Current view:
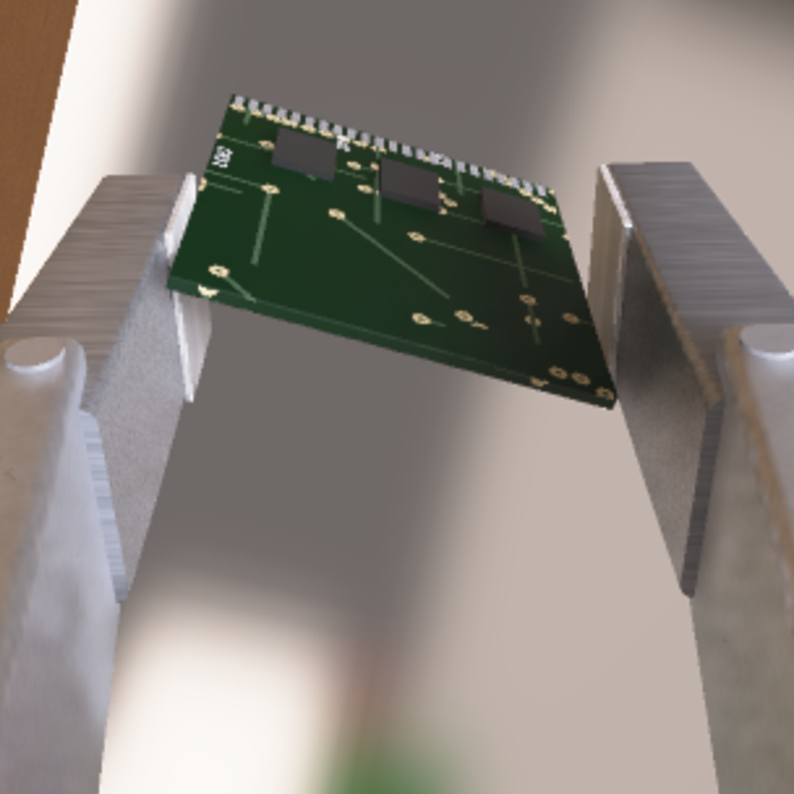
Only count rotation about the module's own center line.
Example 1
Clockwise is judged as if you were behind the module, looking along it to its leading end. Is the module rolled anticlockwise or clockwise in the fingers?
Clockwise
